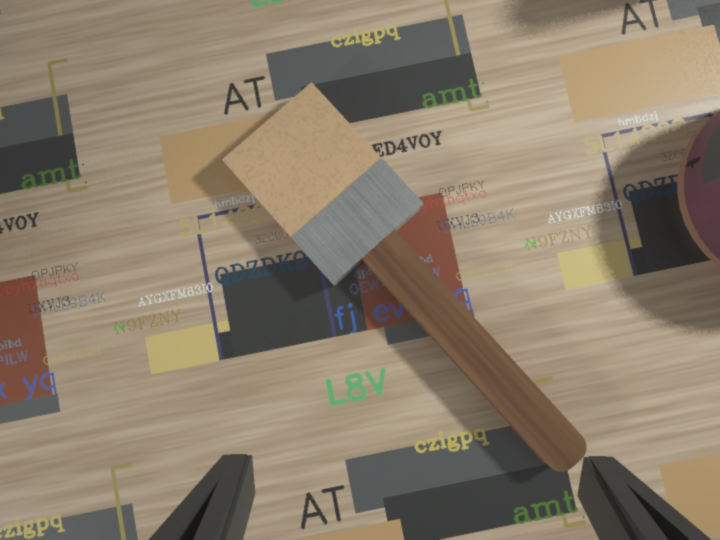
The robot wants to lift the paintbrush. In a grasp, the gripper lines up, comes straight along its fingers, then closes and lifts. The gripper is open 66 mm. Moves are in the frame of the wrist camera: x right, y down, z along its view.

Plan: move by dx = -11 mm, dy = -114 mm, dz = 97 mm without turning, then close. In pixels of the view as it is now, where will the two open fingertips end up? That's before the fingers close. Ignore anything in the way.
(274, 80) and (446, 80)

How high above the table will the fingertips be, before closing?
36 mm

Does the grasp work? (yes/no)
no

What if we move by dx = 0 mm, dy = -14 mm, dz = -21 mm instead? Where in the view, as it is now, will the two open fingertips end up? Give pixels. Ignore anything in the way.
(228, 437) and (633, 440)

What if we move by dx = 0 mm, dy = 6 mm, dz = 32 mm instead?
(278, 451) and (529, 453)

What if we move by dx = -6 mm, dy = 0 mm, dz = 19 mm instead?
(242, 443) and (520, 445)

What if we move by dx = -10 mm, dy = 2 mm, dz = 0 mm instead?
(205, 485) and (531, 488)

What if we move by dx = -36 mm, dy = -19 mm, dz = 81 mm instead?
(197, 333) and (384, 334)

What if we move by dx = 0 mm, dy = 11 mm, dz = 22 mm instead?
(271, 485) and (543, 487)
